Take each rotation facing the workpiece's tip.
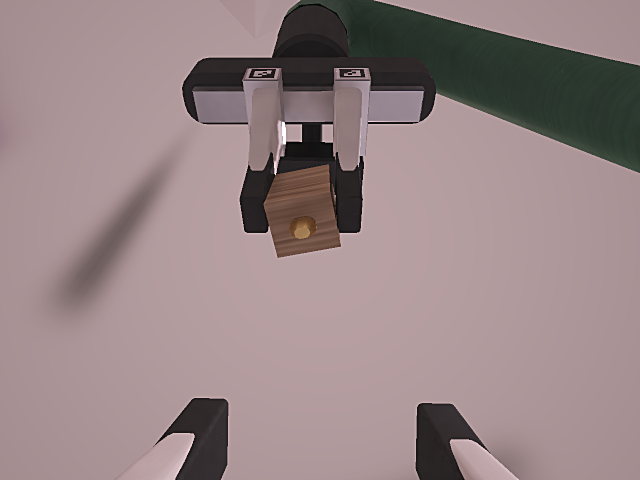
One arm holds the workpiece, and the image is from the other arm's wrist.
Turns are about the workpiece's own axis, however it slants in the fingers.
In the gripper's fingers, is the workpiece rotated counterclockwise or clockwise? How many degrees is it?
11° counterclockwise

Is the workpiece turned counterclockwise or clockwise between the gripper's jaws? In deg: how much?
11° counterclockwise

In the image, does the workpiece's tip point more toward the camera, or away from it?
toward
